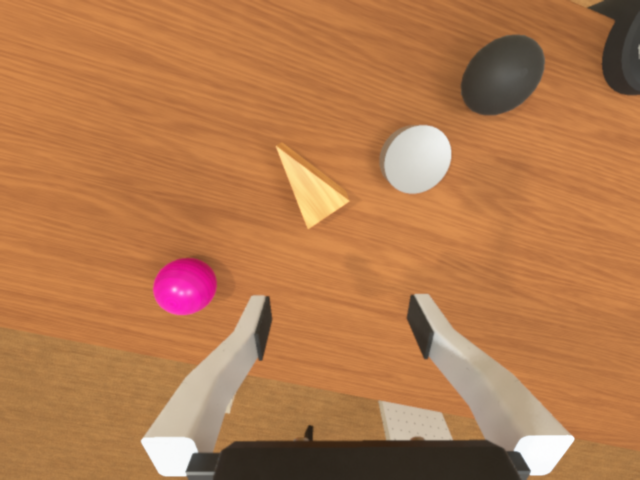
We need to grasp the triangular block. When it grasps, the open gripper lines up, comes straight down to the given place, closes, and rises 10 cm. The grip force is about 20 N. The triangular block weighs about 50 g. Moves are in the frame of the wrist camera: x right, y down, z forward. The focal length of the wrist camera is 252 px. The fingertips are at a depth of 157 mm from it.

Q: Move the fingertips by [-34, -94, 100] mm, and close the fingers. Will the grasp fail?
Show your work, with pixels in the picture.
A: Open fingertips: [256, 189] and [339, 188]
Their height above the table: 26 mm
Way in: a finger hits the triangular block at [342, 195].
Answer: Yes

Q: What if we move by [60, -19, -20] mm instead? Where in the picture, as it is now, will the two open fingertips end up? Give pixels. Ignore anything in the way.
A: [374, 283] and [532, 281]

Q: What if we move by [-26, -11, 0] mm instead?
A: [229, 290] and [366, 289]

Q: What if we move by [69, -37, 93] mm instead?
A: [358, 245] and [444, 244]

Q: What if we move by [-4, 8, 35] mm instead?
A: [275, 306] and [387, 305]

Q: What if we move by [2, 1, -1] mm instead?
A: [273, 310] and [411, 309]

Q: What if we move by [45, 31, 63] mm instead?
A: [336, 324] and [434, 323]

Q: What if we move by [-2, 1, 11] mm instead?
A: [271, 305] and [399, 303]
